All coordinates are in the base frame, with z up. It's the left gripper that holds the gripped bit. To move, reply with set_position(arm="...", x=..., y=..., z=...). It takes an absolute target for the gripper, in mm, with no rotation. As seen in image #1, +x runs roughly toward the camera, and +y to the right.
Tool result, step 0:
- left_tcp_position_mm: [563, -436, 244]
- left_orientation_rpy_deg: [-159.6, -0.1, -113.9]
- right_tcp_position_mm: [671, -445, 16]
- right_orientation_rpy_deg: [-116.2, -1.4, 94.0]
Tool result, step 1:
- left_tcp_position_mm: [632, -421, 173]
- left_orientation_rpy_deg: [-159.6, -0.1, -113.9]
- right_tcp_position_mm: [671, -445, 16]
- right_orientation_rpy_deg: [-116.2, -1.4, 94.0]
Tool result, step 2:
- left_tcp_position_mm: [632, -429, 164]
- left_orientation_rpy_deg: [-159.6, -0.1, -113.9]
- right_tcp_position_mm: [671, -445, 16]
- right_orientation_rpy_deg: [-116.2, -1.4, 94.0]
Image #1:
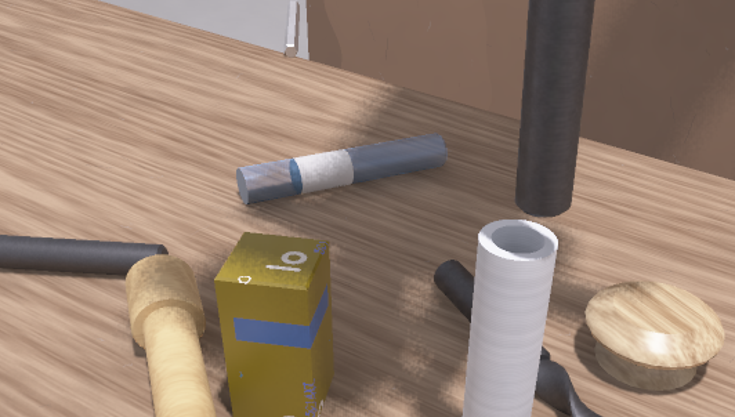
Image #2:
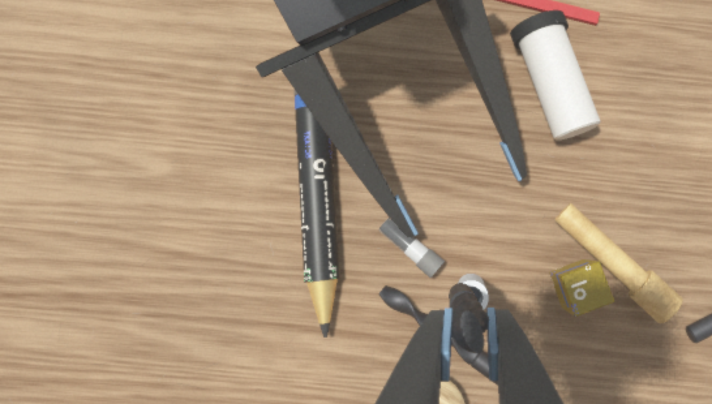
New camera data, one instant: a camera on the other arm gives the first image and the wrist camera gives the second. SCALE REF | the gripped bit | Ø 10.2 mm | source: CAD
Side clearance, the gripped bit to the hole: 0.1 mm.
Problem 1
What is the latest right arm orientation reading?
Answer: [-116.2, -1.4, 94.0]
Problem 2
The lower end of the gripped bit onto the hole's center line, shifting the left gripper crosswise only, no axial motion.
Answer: set_position(arm="left", x=628, y=-432, z=164)
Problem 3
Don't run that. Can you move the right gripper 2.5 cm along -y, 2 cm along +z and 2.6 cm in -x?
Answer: set_position(arm="right", x=645, y=-470, z=36)
